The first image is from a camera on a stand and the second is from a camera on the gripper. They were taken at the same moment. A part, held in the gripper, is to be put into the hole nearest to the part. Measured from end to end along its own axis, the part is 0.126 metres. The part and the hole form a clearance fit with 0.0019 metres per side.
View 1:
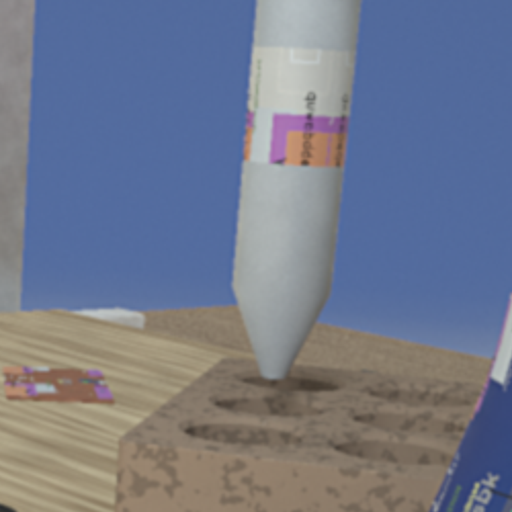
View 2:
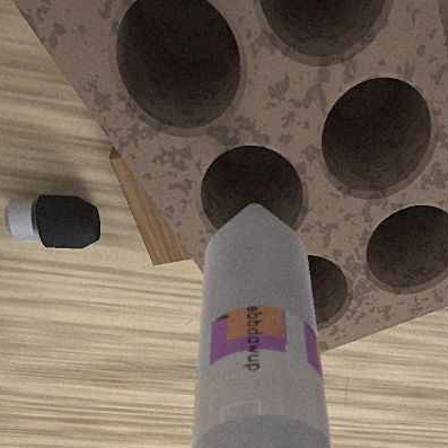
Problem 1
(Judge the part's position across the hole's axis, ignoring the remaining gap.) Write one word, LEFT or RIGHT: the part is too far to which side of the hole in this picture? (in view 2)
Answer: RIGHT
